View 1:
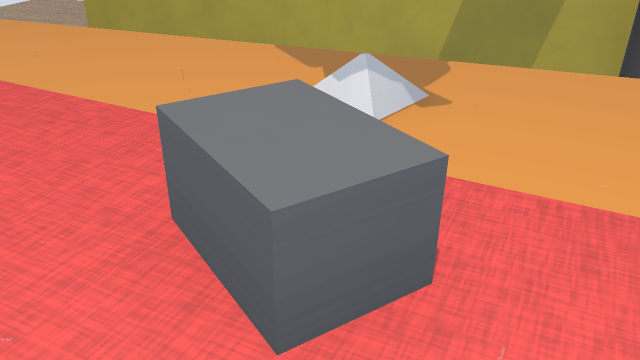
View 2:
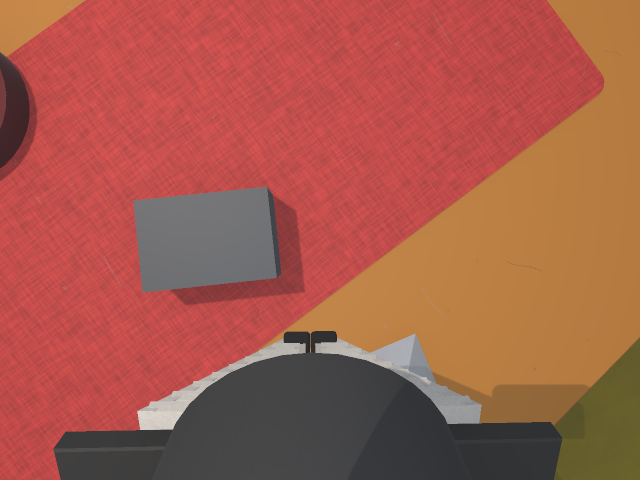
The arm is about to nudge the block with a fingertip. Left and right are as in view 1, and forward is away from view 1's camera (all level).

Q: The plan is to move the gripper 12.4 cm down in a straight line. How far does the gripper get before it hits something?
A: All the way
